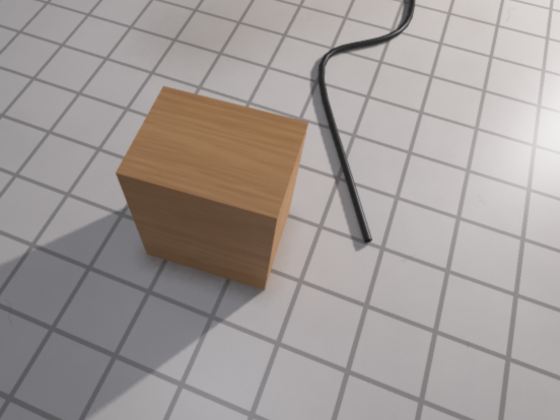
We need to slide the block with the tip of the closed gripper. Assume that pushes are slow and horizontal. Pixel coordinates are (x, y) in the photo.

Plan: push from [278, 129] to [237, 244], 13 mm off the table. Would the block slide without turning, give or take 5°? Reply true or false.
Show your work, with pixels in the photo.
In the photo, it goes mostly down.
The center of mass is at [218, 196]. Projected to the push's height, it's at [219, 218].
The push's line passes right of the center of mass.
Pushing down, right of the center of mass, turns it clockwise.
Answer: false
